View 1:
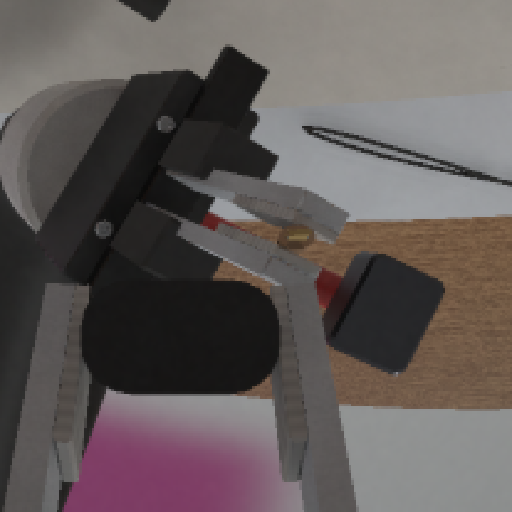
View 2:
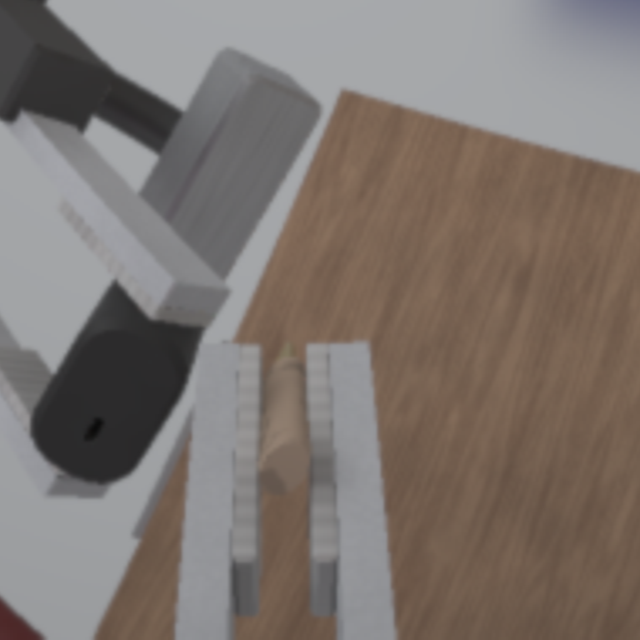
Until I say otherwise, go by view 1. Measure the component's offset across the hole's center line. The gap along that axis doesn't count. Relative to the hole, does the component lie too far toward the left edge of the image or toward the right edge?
It lies too far toward the right edge.

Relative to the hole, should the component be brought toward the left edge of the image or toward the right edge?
It should be brought toward the left edge.

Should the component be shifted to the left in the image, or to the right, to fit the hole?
It should be shifted to the left.

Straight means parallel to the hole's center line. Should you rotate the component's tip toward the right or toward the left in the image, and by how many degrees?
Toward the right, 6°

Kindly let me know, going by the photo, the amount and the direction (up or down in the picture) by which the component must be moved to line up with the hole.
Down, 15.3 mm
